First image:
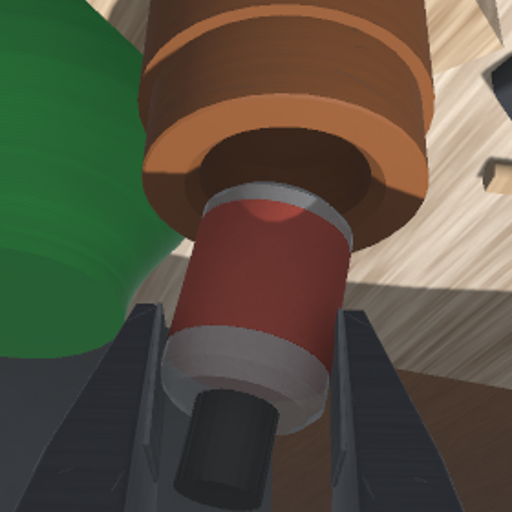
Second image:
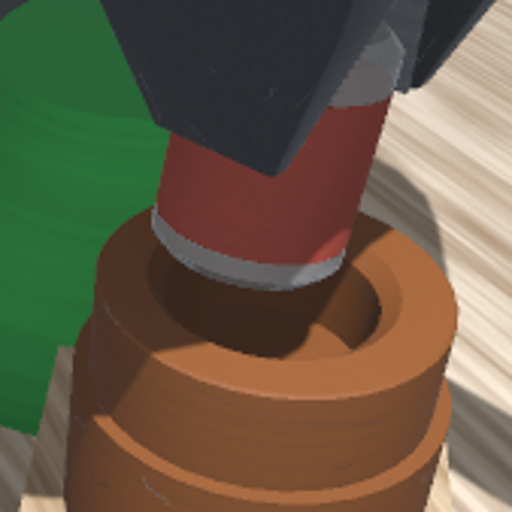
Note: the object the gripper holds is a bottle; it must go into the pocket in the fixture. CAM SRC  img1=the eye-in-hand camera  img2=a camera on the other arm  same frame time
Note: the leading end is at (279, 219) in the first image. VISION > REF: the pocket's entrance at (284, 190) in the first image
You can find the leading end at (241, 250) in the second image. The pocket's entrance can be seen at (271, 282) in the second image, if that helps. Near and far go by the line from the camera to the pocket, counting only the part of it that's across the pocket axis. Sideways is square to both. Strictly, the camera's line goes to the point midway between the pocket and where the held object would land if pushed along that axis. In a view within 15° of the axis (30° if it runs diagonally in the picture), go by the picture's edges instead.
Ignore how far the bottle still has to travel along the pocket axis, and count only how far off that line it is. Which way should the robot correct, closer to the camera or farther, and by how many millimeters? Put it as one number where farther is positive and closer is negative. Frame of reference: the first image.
-5 mm
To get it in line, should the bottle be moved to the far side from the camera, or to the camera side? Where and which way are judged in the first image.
To the camera side, 5 mm.
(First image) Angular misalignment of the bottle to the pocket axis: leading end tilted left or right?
Right
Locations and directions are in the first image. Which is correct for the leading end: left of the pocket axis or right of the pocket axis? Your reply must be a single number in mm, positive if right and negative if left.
-1
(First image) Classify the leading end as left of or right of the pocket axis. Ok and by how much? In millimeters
Left, 1 mm
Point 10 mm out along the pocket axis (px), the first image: (284, 248)
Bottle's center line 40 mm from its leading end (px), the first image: (222, 474)
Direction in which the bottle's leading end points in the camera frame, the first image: [0.19, -0.82, 0.54]
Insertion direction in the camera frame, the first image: [0.02, -0.83, 0.55]
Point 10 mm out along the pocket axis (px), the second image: (283, 214)
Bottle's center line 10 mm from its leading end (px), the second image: (260, 179)
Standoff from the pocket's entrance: 2 mm
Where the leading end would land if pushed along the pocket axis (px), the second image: (240, 262)
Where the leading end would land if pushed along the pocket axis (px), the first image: (280, 209)
